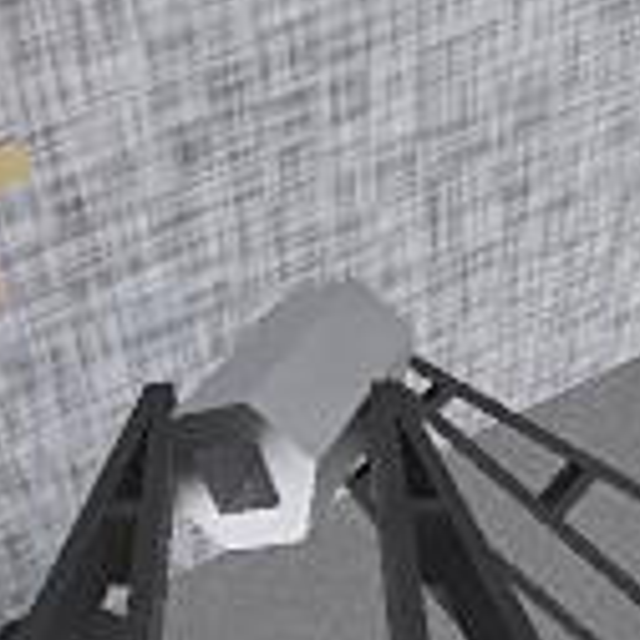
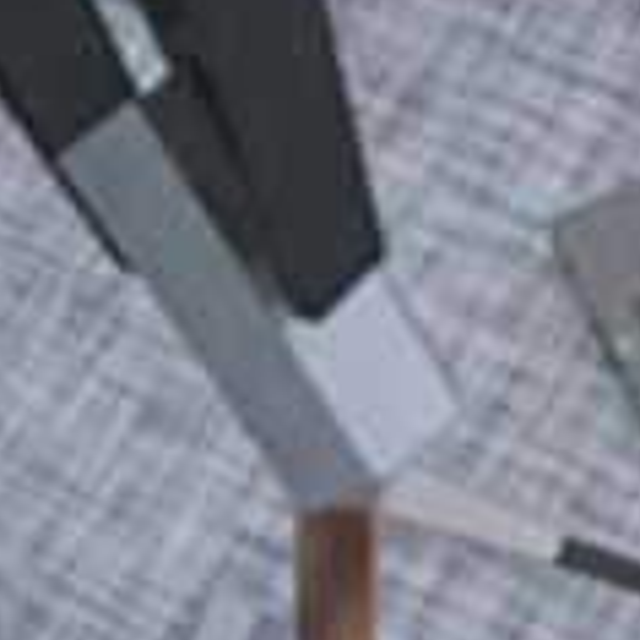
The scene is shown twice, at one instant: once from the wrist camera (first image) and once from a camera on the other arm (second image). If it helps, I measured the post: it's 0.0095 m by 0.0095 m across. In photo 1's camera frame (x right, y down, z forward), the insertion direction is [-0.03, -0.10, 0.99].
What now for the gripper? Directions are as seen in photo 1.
Tilt the held item's tail end 24° to the right and 23° toward the top of the picture, pivoting on its leading end. Turn it 27° anticlockwise, as seen from its tail end. Shift the held item 4.3 mm to the left and 2.5 mm toward the bottom of the picture. Then guide it straight on.
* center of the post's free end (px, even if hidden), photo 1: (315, 358)
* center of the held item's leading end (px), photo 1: (346, 344)
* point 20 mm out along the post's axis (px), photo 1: (324, 364)
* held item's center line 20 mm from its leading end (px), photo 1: (298, 402)
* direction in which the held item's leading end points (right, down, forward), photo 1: [0.37, -0.47, 0.80]
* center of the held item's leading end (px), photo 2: (380, 447)
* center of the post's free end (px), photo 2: (337, 492)
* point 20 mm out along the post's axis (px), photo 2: (337, 310)
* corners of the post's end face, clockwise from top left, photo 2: (299, 476), (381, 478), (377, 510), (291, 507)
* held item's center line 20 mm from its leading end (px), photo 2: (277, 287)
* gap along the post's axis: 5.8 mm
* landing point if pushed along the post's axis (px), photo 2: (379, 498)
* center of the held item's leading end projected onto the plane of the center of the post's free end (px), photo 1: (342, 342)
